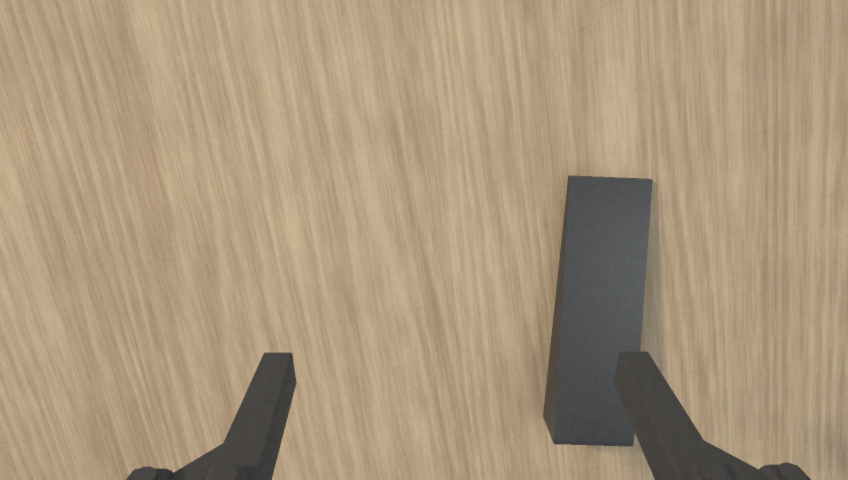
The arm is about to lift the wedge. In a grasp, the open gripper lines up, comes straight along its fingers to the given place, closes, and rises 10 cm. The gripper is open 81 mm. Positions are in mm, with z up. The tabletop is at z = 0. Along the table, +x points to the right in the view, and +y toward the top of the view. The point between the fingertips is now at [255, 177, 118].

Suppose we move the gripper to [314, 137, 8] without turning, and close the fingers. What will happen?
It's held firmly, and lifts cleanly.
